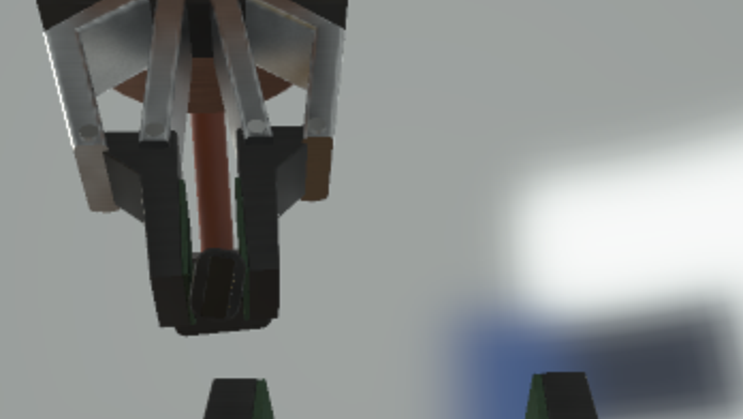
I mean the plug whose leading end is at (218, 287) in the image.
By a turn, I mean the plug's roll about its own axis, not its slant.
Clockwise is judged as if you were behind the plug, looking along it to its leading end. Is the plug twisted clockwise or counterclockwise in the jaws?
Counterclockwise
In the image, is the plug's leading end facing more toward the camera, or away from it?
Toward
